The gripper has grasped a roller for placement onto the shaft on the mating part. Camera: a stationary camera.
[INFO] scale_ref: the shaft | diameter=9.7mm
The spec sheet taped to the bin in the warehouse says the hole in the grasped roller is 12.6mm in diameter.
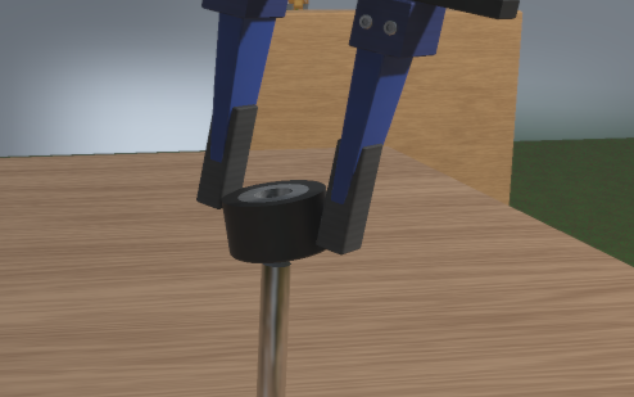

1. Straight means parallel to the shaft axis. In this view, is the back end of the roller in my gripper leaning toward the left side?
Yes
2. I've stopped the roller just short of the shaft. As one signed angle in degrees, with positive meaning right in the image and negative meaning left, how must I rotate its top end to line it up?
10°
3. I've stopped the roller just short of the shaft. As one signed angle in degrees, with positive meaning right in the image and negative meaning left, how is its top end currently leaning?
-10°
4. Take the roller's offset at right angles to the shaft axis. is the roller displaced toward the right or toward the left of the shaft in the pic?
toward the right
